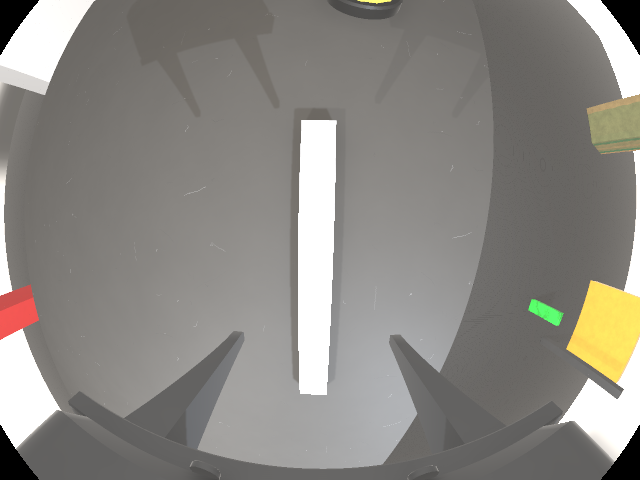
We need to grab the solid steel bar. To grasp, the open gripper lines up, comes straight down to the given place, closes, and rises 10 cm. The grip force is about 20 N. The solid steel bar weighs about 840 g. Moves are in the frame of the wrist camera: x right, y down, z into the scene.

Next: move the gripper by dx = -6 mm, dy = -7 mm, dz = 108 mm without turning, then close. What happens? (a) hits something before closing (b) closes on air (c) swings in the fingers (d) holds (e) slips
d

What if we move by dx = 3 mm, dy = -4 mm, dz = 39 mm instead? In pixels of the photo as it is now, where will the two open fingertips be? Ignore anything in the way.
(270, 302) and (375, 304)

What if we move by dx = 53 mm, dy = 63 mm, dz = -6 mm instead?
(365, 448) and (467, 426)

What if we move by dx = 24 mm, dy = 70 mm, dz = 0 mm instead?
(307, 449) and (415, 439)

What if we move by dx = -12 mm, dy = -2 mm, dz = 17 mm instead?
(231, 316) and (355, 321)

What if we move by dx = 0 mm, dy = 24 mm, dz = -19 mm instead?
(237, 408) and (395, 411)

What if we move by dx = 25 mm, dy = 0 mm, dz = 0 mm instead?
(305, 338) and (442, 332)

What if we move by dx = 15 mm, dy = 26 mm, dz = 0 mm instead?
(283, 388) and (414, 384)

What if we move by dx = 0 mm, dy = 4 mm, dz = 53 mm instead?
(270, 307) and (365, 309)
